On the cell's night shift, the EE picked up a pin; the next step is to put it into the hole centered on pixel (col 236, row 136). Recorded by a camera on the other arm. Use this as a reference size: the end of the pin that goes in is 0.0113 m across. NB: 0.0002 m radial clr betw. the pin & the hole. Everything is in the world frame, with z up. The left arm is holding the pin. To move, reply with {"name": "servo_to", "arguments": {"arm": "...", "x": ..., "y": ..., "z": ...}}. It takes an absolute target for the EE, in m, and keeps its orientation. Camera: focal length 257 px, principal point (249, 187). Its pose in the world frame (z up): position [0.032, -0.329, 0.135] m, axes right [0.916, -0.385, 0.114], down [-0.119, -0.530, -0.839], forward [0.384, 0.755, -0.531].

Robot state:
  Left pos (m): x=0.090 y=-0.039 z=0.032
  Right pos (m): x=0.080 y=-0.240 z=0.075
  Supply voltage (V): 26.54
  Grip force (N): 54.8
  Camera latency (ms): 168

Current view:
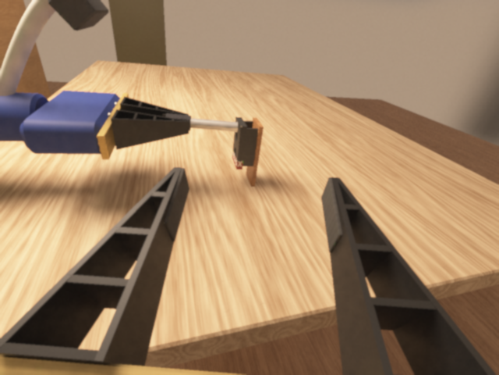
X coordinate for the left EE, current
0.090 m
